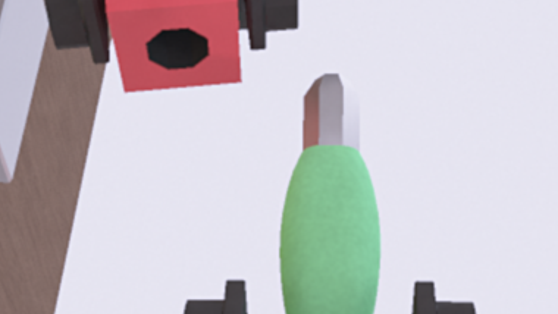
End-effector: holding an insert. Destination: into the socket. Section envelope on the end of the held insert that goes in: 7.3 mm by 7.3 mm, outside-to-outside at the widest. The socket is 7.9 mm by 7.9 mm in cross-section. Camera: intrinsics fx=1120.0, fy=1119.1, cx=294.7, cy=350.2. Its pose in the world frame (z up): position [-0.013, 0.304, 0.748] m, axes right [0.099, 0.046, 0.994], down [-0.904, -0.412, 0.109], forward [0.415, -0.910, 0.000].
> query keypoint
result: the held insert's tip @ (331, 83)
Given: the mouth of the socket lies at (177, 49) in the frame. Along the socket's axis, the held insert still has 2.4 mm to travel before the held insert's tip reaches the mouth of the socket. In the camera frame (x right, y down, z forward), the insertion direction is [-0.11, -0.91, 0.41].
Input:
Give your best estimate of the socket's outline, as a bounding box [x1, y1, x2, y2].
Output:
[145, 27, 209, 69]

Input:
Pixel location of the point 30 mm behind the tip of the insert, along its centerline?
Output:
(329, 285)

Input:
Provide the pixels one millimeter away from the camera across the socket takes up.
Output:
5.2

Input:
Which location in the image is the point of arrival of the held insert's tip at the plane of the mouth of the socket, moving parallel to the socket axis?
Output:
(329, 69)

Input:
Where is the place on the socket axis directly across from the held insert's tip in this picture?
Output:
(179, 64)

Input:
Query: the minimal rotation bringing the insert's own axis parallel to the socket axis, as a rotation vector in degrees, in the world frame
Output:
[0, 8, -1]

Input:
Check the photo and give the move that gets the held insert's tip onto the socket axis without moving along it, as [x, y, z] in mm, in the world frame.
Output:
[-4.1, 5.8, -19.4]

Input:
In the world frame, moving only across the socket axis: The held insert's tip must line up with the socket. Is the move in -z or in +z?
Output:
-z

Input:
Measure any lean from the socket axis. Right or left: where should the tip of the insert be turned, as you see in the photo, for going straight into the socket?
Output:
left

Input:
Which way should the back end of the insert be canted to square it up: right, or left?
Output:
It should be canted right.

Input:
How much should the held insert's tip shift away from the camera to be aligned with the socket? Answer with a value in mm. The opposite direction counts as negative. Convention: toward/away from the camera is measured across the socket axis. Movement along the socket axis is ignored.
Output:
-7.6

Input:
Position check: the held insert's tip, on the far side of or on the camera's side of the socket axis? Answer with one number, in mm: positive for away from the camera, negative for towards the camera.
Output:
7.6

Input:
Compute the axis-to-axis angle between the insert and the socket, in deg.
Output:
8 degrees
